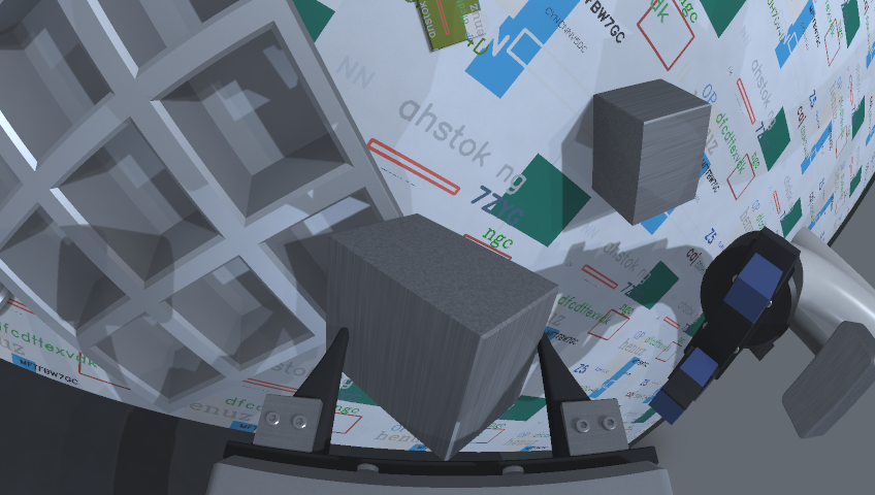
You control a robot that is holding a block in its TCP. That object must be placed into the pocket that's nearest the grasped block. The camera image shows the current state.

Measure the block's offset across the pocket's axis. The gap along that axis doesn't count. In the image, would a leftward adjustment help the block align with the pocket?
Yes
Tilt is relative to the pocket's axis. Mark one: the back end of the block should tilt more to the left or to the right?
left
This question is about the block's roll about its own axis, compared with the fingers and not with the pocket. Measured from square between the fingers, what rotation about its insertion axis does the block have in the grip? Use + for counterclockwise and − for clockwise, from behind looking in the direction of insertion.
-13°
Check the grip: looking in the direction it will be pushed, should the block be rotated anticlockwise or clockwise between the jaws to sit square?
It should be rotated anticlockwise between the jaws.
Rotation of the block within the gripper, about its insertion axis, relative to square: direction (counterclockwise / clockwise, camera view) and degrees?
clockwise, 13°
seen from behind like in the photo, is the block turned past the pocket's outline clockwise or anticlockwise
clockwise
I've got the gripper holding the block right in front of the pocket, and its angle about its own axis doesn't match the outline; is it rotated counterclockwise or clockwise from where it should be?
It's rotated 35° clockwise from where it should be.
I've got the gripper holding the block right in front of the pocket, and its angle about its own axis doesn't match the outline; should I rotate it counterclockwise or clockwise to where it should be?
Rotate it 35° counterclockwise.
